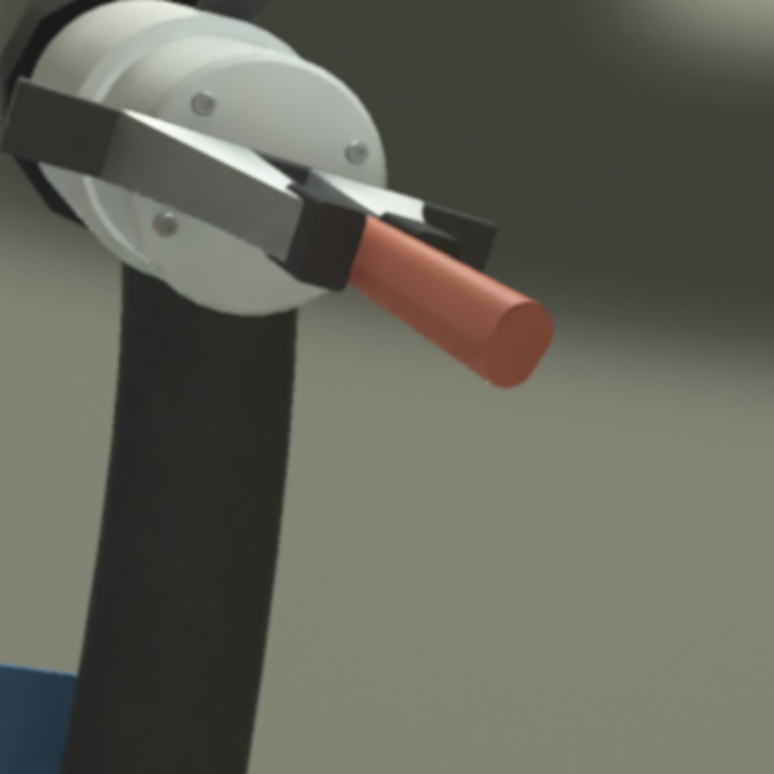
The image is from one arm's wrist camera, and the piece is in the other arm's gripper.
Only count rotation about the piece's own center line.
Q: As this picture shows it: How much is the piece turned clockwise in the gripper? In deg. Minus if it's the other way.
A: 15
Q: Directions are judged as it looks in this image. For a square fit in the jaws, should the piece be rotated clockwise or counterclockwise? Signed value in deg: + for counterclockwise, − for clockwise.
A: 15
